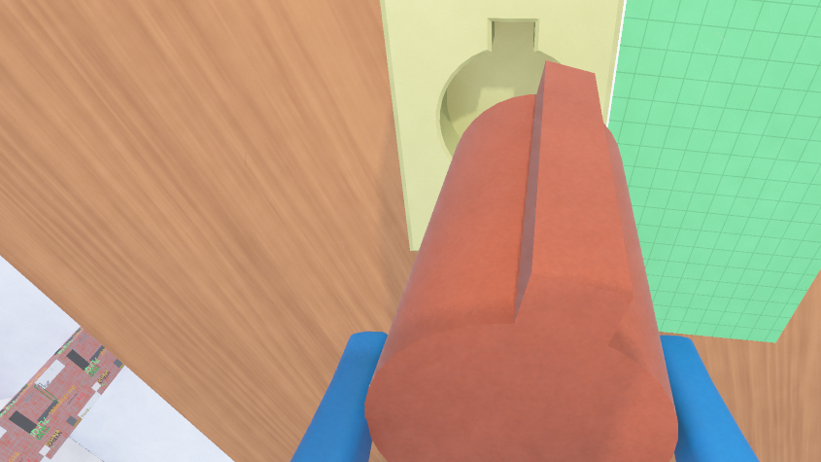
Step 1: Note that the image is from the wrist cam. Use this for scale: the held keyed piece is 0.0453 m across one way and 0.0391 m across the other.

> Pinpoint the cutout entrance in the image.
(510, 125)
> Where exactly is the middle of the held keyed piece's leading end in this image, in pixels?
(535, 179)
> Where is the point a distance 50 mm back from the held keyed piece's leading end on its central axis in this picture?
(524, 329)
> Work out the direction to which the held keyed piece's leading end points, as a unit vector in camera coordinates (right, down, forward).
[0.10, -0.62, 0.78]
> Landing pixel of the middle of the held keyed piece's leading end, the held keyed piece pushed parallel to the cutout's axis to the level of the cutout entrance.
(534, 125)
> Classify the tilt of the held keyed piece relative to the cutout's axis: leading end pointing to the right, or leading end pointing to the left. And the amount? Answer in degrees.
Right, 3 deg
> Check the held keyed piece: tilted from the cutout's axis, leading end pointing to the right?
Yes
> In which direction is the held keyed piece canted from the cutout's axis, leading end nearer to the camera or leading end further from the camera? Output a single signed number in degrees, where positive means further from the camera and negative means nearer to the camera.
1
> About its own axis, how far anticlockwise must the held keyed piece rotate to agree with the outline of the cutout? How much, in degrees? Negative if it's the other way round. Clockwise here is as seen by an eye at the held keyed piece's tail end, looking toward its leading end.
12
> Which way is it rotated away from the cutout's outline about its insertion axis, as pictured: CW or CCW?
CW
